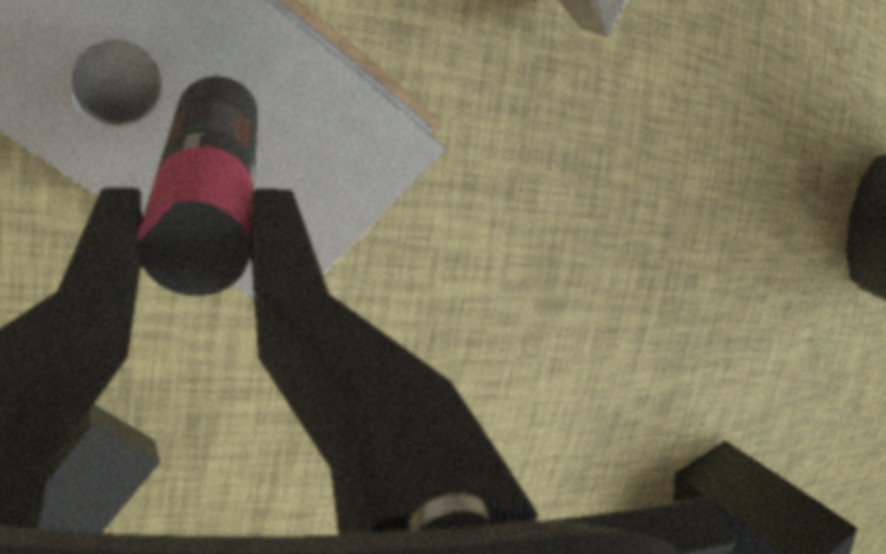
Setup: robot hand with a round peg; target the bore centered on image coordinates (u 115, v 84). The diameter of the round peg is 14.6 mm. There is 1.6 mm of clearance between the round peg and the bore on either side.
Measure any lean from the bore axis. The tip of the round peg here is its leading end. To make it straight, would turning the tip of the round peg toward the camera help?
No

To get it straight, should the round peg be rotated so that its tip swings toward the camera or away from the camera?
Away from the camera

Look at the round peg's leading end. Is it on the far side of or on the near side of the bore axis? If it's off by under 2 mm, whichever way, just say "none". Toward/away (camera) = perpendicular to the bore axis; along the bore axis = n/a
Near side

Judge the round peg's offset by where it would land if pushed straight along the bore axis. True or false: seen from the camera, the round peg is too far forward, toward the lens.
True

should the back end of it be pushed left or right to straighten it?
right

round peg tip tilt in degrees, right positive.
2.8

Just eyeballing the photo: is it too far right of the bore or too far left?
It's too far right.

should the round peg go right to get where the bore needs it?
no
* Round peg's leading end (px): (217, 114)
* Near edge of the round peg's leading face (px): (226, 77)
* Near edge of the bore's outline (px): (123, 42)
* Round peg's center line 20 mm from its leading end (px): (208, 164)
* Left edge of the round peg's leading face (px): (177, 104)
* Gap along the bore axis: 16 mm
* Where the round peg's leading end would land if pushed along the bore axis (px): (218, 84)
